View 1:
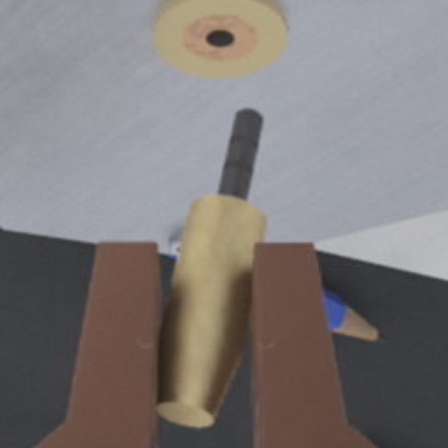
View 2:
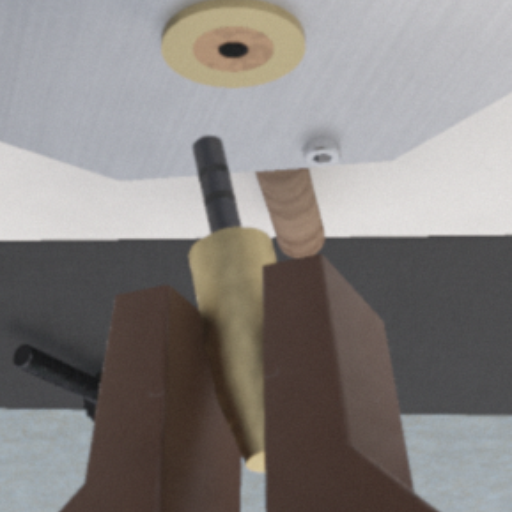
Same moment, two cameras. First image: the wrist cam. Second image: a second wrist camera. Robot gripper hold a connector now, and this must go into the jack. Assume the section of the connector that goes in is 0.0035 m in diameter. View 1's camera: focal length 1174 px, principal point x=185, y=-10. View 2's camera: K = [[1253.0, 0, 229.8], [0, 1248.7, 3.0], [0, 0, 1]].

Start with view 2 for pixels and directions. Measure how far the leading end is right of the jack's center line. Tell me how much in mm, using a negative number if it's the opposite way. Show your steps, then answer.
Leading end at x=206, y=141, jack at x=233, y=49
Gap along the axis ≈ 11.4 mm
Pushed straight in, it lands at x=206, y=56
Its miss has a component of 26.5 px left
Scale that way ≈ 8.55 px/mm
Offset = 26.5 / 8.55 = 3.1 mm
=> -3.1

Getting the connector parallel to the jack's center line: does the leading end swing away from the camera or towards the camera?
Towards

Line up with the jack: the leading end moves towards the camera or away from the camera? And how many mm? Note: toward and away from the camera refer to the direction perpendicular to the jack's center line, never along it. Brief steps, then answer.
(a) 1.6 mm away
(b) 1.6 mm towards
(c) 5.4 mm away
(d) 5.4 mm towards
View 2: leading end at x=206, y=141, jack at x=233, y=49
View 1: leading end at x=250, y=114, jack at x=220, y=38
Let g be the gap along the axis, d the offset away from view 2's camera, and s the offset to the right in view 2
s ≈ -3.1 mm
In view 2 it looks 10.3 mm out along the axis: 0.83 g + 0.56 d + 0.01 s = 10.3
In view 1 it looks 9.0 mm out along the axis: 0.79 g - 0.55 d - 0.28 s = 9.0
Solving: g = 11.4 mm, d = 1.6 mm
=> b
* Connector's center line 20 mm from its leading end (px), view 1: x=217, y=264
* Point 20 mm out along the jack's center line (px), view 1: x=221, y=176
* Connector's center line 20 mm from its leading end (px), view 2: x=241, y=300
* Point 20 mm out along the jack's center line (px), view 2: x=235, y=204
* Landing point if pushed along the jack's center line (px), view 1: x=247, y=38
